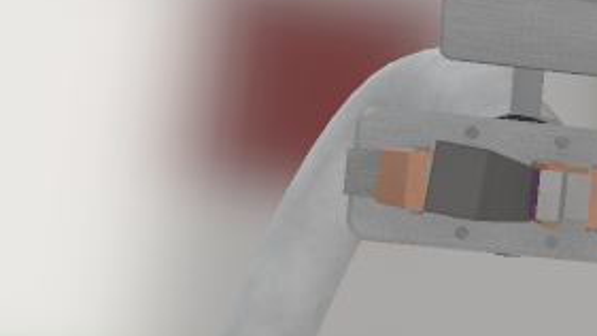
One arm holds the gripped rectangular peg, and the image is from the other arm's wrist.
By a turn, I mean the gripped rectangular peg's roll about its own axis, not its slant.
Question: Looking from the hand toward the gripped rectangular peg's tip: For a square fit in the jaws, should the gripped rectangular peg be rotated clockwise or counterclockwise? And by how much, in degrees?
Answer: 5 degrees clockwise

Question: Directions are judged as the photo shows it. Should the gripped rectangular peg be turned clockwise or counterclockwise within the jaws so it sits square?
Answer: counterclockwise

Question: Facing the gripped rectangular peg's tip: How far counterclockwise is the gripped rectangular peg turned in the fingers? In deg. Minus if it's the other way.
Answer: -5
